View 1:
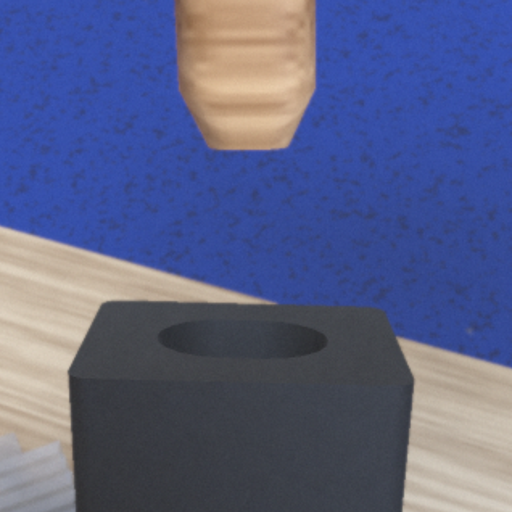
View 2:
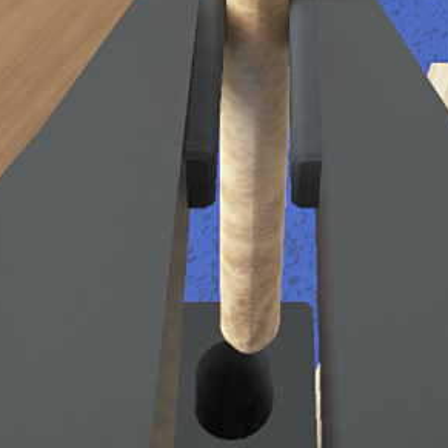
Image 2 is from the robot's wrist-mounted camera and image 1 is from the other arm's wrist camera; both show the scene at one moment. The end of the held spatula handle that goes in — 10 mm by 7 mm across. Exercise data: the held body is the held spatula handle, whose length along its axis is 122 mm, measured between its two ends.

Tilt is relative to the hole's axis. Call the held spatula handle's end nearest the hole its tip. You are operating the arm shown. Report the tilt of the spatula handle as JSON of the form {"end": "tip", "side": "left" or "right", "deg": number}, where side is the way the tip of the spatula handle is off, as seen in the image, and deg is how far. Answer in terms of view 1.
{"end": "tip", "side": "right", "deg": 3}

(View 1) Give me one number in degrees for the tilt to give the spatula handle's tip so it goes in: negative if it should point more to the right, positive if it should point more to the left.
+3°

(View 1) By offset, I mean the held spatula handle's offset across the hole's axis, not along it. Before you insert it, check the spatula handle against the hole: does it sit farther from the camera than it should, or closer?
Farther
